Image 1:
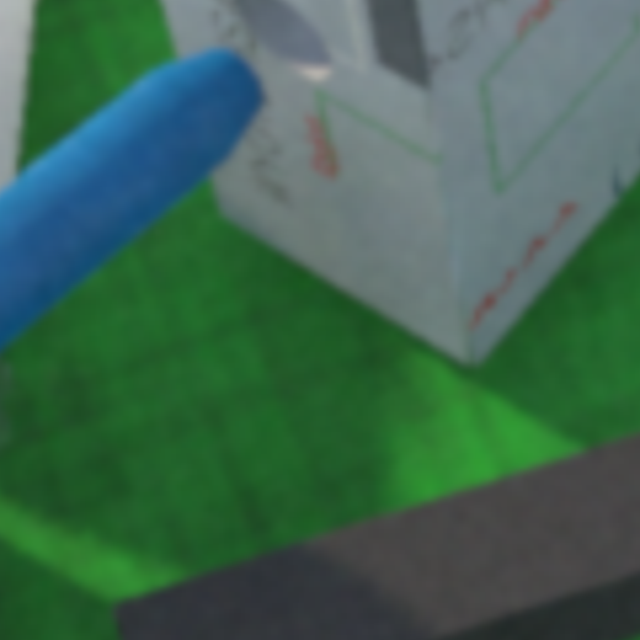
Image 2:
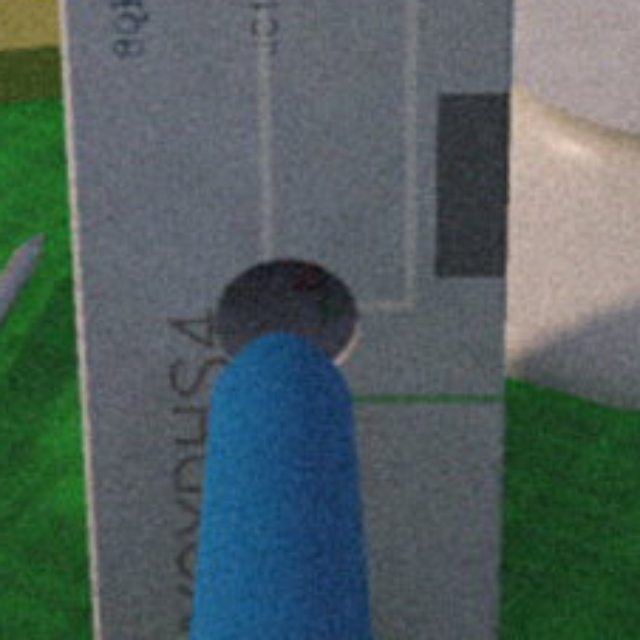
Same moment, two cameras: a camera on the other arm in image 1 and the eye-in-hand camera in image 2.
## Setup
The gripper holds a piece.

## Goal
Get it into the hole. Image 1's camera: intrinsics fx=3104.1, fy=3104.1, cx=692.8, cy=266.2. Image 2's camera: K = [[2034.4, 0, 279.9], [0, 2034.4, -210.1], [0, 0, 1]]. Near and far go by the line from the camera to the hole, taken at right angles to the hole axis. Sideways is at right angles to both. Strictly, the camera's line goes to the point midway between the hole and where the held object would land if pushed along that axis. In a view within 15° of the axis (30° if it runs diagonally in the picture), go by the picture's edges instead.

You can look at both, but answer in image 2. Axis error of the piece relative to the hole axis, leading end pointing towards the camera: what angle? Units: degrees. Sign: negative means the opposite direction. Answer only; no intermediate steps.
-14.0
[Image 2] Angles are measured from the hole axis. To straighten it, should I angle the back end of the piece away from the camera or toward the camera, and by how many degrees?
Away from the camera, 14.0 degrees
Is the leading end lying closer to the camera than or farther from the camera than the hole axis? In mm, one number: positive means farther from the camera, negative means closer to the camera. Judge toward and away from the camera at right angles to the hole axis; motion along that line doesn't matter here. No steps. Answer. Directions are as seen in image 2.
0.5
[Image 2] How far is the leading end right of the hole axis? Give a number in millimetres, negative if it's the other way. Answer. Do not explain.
-0.5
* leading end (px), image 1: (233, 80)
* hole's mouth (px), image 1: (282, 30)
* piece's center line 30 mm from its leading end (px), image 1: (34, 242)
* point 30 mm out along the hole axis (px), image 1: (93, 232)
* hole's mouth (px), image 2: (287, 321)
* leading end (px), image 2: (281, 377)
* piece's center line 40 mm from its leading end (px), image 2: (281, 609)
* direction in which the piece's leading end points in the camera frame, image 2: [0.00, -0.09, 1.00]
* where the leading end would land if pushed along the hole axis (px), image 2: (281, 326)
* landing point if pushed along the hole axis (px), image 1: (279, 31)
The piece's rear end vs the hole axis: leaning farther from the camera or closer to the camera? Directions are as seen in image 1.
closer
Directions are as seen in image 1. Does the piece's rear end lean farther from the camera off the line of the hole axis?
no
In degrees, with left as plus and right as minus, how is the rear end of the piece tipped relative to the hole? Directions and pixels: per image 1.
+6.4°
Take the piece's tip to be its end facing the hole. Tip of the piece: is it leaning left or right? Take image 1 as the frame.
Right.
